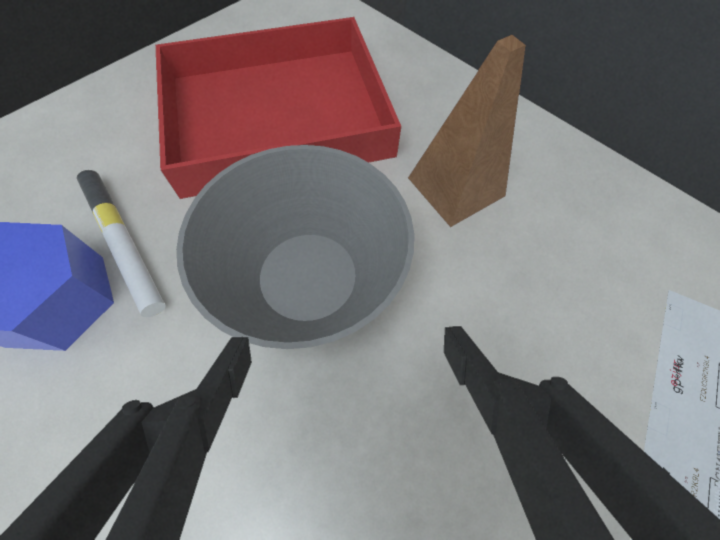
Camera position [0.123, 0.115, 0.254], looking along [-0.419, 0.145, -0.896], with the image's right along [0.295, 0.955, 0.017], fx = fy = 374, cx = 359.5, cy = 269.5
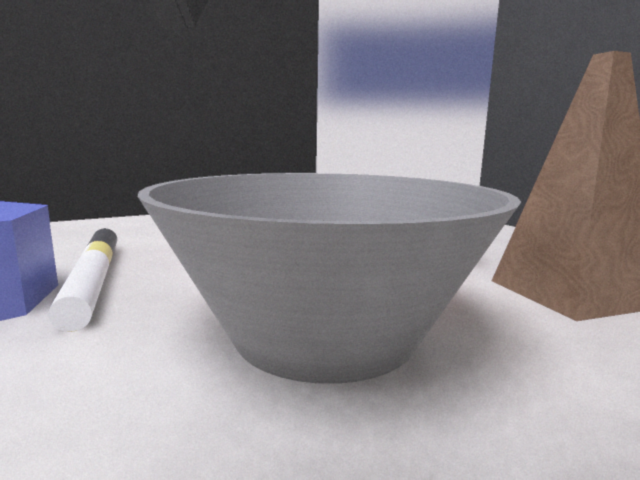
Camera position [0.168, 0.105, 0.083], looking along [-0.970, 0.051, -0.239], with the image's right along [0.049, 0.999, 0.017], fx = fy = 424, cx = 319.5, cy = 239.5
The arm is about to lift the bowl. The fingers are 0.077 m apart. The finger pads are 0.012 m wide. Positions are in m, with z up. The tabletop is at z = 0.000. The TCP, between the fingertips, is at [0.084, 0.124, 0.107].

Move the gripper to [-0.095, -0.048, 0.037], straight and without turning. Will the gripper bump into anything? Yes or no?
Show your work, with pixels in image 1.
Path of the gripper's tip: [348, 344] to [39, 200]
Height above the table: 0.107 m to 0.037 m
After 0.160 m, a finger hits the bowl at [188, 244].
Answer: Yes

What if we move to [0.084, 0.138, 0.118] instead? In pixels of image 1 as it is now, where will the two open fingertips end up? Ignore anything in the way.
[281, 330] and [484, 320]

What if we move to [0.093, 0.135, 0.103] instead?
[282, 365] and [474, 355]
